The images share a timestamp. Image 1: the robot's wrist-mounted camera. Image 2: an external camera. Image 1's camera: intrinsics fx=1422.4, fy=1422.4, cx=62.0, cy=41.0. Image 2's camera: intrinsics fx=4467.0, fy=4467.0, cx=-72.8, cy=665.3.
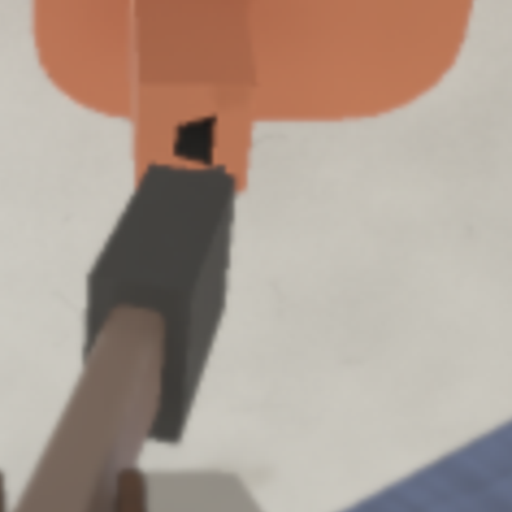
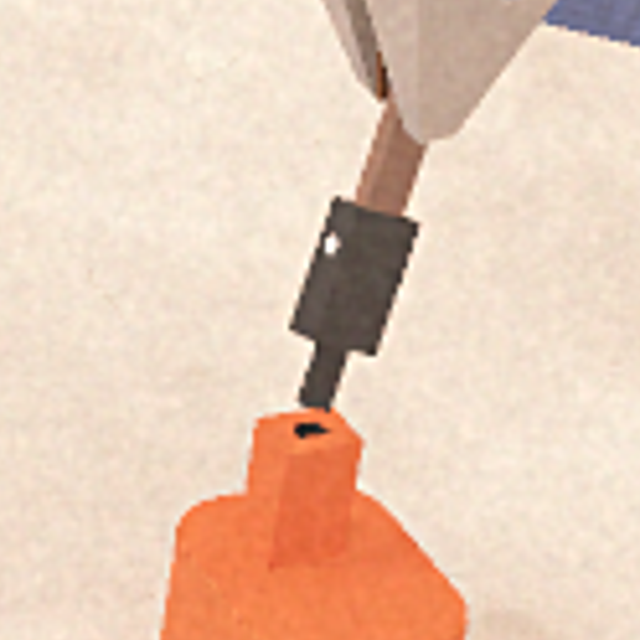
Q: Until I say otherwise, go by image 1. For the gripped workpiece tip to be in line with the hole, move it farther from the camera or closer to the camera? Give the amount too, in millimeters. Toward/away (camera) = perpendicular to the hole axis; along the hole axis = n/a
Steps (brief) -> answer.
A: Image 1: tip at (207, 189), hole at (194, 140)
Image 2: tip at (310, 406), hole at (309, 429)
Let g be the gap along the axis, d the offset away from image 1's camera, and s the offset to the right in image 1
s ≈ 0.6 mm
In image 1 it looks 3.9 mm out along the axis: 0.68 g + 0.74 d = 3.9
In image 2 it looks 3.1 mm out along the axis: 0.84 g - 0.36 d - 0.41 s = 3.1
Solving: g = 4.5 mm, d = 1.2 mm
So: closer, 1.2 mm

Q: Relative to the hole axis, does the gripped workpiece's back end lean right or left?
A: left

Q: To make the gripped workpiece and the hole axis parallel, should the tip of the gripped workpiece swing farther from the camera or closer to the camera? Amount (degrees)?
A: closer, 23°
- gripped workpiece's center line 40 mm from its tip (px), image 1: (88, 468)
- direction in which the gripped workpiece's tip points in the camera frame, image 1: [0.26, -0.28, 0.93]
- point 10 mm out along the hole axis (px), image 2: (320, 368)
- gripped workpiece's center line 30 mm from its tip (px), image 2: (381, 196)
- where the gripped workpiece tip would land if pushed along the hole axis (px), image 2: (305, 434)
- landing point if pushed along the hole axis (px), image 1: (203, 150)

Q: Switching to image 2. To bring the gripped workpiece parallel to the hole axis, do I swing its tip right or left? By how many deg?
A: right, 9°

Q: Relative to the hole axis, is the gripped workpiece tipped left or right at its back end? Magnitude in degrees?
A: right, 9°

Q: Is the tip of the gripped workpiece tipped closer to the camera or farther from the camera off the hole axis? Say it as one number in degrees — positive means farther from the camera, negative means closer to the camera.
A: -24

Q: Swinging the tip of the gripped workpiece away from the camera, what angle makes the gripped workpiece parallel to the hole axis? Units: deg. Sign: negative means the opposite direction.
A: 24
